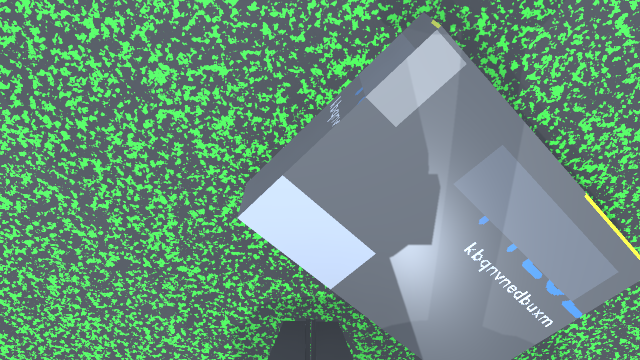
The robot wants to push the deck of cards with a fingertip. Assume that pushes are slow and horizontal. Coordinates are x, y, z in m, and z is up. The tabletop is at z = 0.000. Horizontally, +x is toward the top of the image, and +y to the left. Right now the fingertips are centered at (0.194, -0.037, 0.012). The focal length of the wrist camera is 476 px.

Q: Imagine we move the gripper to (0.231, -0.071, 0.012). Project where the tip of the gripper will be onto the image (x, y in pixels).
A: (431, 238)

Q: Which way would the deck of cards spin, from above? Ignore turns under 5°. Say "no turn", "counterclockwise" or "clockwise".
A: no turn
